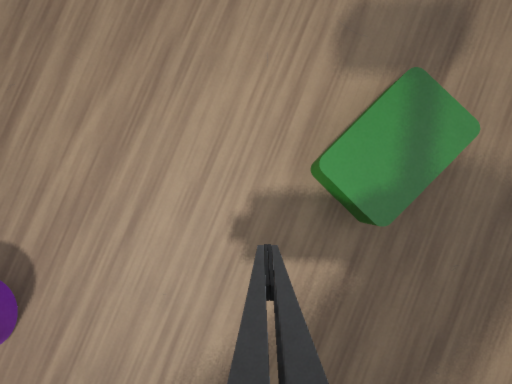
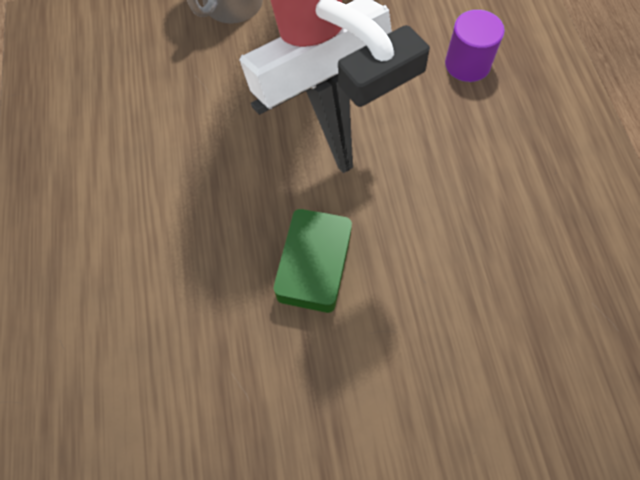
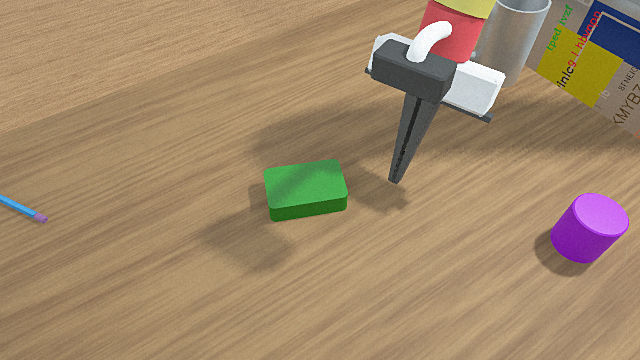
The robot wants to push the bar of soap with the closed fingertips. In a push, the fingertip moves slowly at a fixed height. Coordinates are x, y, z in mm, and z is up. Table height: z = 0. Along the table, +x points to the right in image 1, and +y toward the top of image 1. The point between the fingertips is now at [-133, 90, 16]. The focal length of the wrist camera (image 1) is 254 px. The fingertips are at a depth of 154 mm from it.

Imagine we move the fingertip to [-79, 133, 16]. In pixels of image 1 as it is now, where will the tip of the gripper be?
[355, 180]

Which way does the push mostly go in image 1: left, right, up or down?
right

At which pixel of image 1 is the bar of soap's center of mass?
[388, 150]

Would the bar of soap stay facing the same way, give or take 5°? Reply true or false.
true
